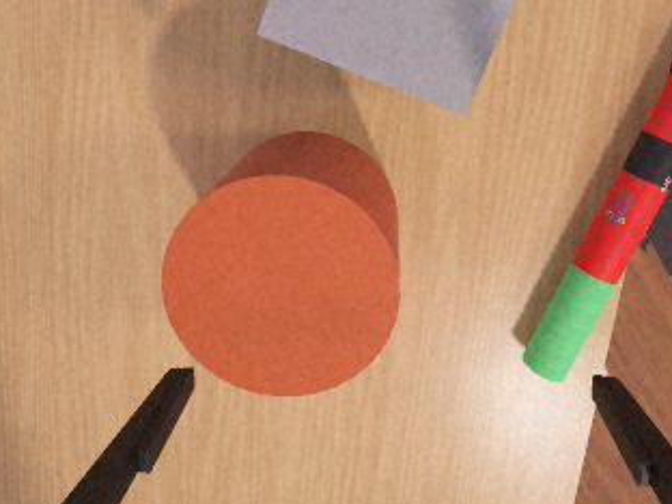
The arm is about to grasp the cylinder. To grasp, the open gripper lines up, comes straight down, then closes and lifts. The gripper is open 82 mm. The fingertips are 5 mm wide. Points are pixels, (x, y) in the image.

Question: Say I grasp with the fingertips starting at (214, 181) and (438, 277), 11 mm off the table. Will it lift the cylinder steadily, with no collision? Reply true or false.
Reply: true
